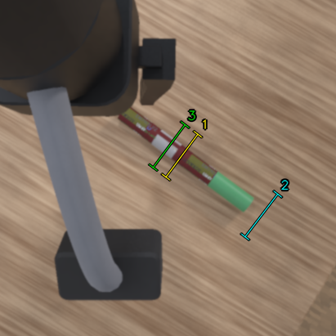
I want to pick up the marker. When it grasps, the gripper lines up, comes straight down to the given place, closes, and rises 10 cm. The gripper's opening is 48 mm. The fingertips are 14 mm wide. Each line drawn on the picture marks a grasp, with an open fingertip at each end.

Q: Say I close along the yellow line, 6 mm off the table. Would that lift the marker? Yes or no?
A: Yes
